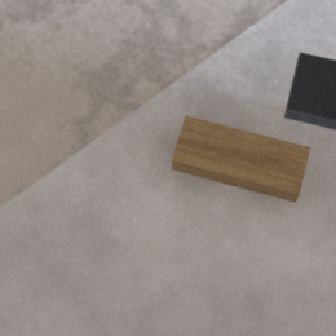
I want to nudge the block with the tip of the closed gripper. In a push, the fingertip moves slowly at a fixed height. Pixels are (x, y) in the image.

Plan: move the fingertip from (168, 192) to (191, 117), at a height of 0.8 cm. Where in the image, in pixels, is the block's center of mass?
(240, 158)

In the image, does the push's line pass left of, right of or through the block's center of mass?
Left of it

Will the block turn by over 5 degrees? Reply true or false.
true
